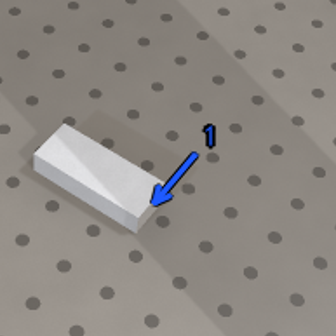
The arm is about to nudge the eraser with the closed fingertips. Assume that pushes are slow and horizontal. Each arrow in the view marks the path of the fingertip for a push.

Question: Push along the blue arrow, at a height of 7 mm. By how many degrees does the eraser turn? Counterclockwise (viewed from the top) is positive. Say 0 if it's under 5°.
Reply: -23
